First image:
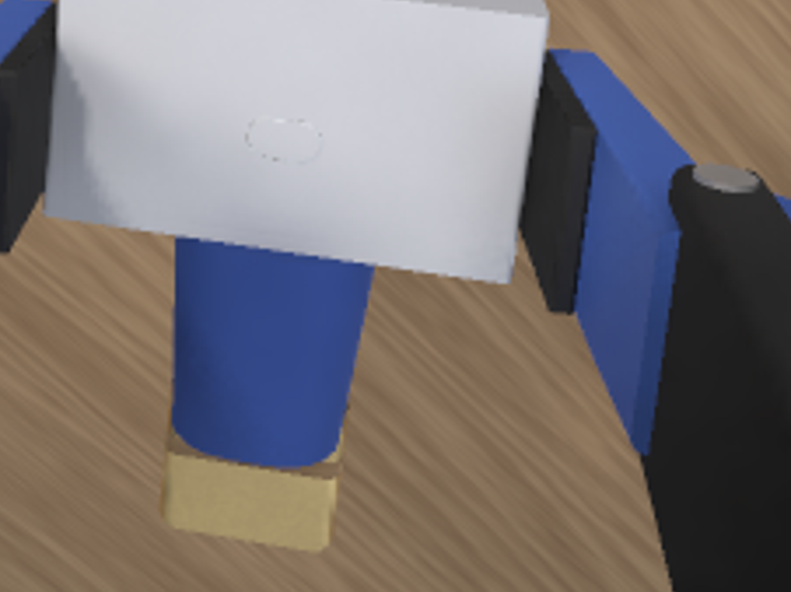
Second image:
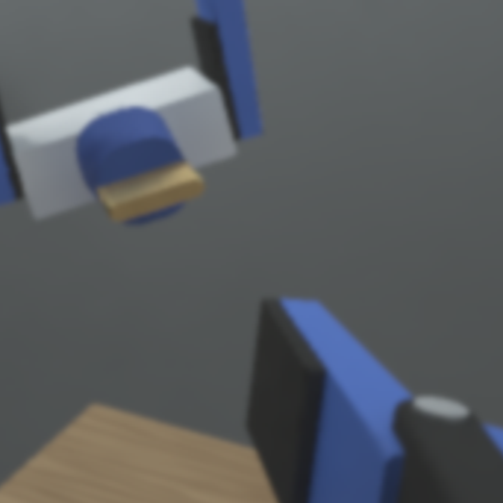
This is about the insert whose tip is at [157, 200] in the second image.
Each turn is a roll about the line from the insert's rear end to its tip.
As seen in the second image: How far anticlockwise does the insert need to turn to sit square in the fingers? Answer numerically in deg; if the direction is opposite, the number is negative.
-3
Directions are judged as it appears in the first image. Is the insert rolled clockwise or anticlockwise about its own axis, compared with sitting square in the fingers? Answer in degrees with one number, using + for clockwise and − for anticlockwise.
3
